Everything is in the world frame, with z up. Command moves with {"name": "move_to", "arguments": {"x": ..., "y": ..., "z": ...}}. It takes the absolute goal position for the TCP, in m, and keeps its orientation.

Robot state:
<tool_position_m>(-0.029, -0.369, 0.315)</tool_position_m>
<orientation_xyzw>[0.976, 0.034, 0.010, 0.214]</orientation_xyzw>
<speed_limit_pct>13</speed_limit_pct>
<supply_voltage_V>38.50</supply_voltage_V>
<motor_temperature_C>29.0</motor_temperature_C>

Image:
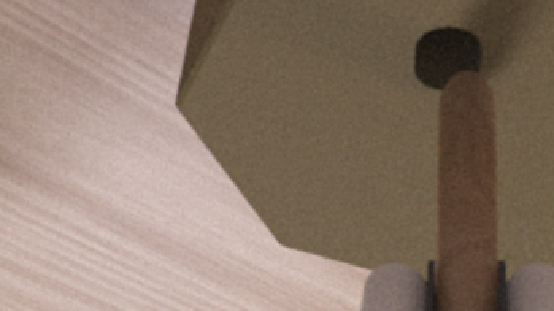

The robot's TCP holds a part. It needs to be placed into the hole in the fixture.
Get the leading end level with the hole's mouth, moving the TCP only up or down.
{"name": "move_to", "arguments": {"x": -0.029, "y": -0.369, "z": 0.313}}
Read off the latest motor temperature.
29.0 C
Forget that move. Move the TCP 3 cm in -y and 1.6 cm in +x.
{"name": "move_to", "arguments": {"x": -0.013, "y": -0.399, "z": 0.315}}
